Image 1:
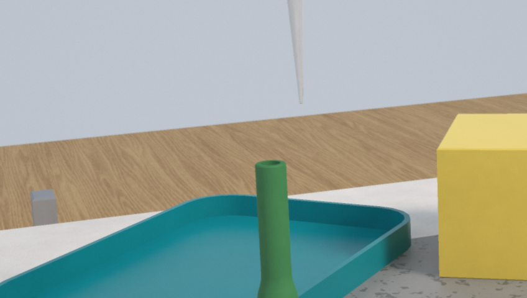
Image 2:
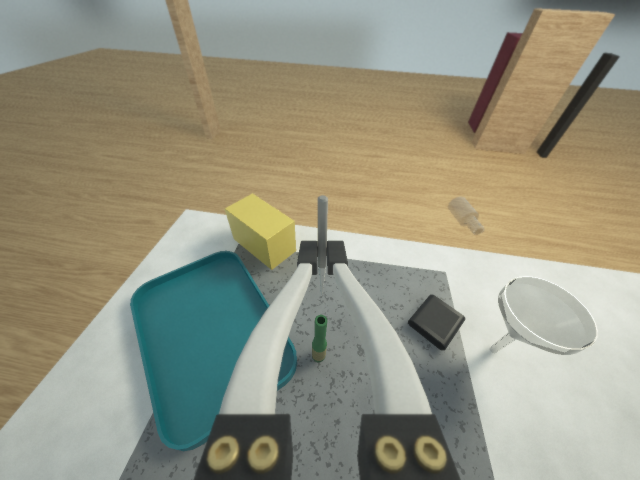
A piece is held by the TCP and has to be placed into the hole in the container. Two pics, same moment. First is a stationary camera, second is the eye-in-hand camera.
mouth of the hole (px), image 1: (270, 163)
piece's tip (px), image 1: (301, 103)
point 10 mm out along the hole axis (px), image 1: (268, 131)
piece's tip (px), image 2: (321, 294)
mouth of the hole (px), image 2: (321, 320)
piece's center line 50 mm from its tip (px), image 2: (322, 250)
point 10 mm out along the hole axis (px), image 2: (321, 313)
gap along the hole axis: 1.74 cm
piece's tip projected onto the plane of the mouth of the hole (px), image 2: (321, 306)
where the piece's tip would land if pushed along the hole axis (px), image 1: (303, 157)
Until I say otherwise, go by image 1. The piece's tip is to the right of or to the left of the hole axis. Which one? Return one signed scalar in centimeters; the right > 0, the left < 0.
+1.04
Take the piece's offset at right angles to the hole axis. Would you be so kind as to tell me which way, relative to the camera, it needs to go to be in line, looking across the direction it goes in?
Toward the camera
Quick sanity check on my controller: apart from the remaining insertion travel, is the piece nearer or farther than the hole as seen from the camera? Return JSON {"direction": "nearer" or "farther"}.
{"direction": "farther"}
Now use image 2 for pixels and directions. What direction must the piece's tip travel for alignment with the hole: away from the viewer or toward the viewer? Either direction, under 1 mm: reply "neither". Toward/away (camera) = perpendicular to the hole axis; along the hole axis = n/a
toward
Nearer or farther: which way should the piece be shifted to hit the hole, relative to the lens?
Nearer
